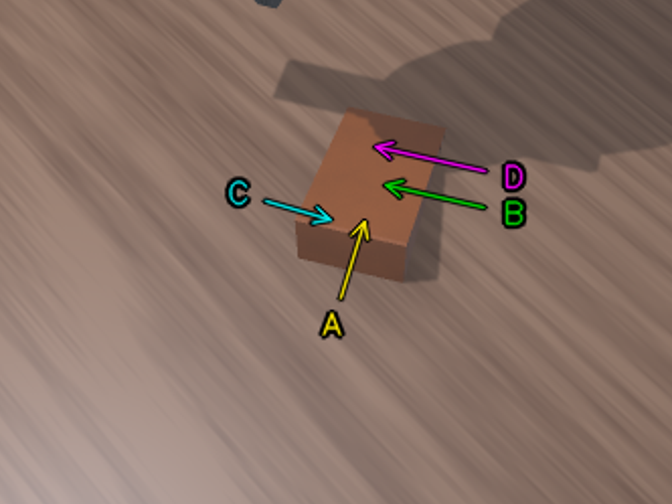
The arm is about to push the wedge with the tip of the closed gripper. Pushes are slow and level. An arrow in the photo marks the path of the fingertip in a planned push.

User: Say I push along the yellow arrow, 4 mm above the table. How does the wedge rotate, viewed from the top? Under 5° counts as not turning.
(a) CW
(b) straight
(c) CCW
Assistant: b
